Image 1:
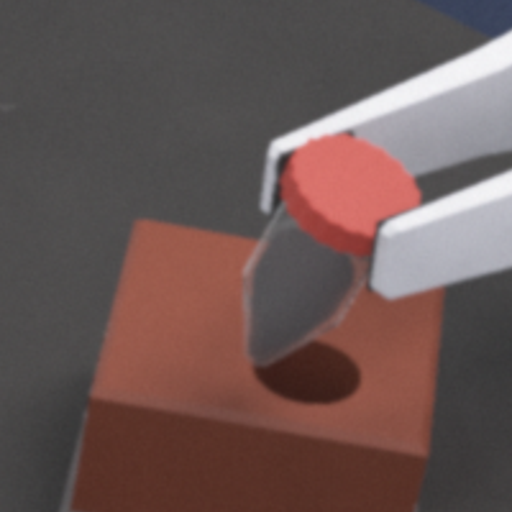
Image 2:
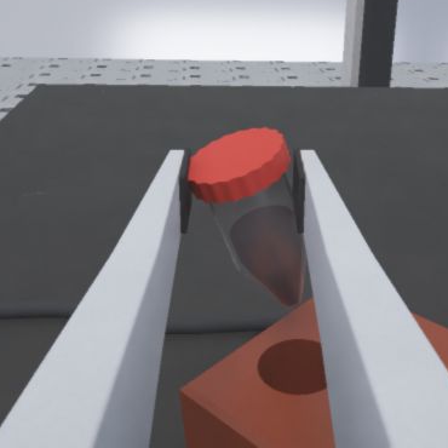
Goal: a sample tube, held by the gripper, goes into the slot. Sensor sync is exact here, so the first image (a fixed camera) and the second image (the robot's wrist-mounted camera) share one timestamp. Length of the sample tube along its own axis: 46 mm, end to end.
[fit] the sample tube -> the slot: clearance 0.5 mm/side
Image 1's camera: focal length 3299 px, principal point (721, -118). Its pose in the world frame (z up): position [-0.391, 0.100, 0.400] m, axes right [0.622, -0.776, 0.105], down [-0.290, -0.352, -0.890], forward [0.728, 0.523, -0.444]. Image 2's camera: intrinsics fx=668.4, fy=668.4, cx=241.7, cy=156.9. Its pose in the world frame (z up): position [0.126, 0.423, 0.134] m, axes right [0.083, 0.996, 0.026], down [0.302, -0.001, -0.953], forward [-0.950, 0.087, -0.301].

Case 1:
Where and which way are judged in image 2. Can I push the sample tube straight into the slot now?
No. Tilt the sample tube's tail end 15.4° right and 4.7° to the far side, pivoting on its tip. Move the sample tube 1 mm right and 14 mm to the near side. Then slide it straight in.
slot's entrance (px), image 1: (307, 371)
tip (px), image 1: (257, 356)
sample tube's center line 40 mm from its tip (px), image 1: (343, 208)
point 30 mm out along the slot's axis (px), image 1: (335, 239)
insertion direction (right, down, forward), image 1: [-0.23, 0.87, 0.43]
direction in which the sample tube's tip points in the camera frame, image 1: [-0.45, 0.73, 0.51]
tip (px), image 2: (292, 302)
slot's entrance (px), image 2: (298, 365)
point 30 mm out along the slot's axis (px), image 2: (294, 261)
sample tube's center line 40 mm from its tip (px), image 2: (242, 176)
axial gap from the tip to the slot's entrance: 9 mm
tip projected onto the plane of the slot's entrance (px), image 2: (293, 329)
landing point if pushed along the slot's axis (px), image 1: (249, 394)
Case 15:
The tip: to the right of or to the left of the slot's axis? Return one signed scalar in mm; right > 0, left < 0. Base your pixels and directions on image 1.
-10
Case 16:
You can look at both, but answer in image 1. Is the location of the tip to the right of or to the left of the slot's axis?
left
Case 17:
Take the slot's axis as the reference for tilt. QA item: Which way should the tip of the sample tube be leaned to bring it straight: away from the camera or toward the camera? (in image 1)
The tip should be leaned 8.2° toward the camera.
